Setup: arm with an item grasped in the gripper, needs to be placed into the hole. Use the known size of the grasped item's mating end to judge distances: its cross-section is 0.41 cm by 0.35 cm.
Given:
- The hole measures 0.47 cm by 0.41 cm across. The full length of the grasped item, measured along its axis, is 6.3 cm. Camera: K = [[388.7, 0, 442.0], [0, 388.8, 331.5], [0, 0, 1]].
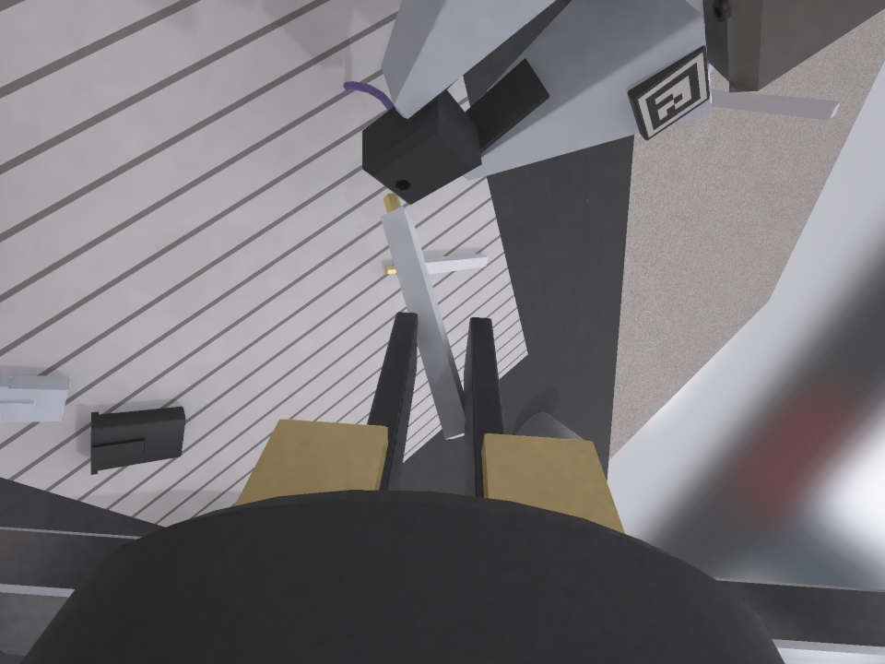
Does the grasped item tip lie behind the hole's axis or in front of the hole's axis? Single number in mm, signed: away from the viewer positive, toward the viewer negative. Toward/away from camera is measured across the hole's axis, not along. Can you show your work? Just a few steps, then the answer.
Tip at [390, 197], hole at [402, 185]
Gap along the axis ≈ 9.5 mm
Pushed straight in, it lands at [389, 169]
Its miss has a component of 16.3 px toward the viewer
Scale that way ≈ 2.6 px/mm
Offset = 16.3 / 2.6 = 6.3 mm
Answer: -6.3
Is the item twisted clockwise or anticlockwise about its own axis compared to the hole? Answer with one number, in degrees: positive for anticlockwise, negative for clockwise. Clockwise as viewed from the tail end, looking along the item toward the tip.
-18
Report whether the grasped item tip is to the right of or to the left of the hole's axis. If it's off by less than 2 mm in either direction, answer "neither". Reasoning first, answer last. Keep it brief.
Tip at [390, 197], hole at [402, 185]
Gap along the axis ≈ 9.5 mm
Pushed straight in, it lands at [389, 169]
Its miss has a component of 12.4 px to the left
Scale that way ≈ 3.63 px/mm
Offset = 12.4 / 3.63 = 3.4 mm
Answer: left
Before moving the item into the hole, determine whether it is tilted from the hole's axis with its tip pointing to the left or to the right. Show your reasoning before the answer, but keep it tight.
Tip at [390, 197]
50 mm back along its center line: [443, 378]
If it were straight, that would be at [396, 386]
The difference has a component of 47.4 px to the right
At about 4.6 px/mm, that's 47.4 / 4.6 = 10.3 mm
Its tail end leans asin(10.3 / 50) = 12° that way, so its tip points to the left
Answer: left
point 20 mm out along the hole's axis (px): [405, 245]
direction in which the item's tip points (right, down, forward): [-0.28, -0.90, 0.33]
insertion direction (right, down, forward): [-0.07, -0.94, 0.34]
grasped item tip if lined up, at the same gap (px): [404, 213]
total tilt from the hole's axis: 12°
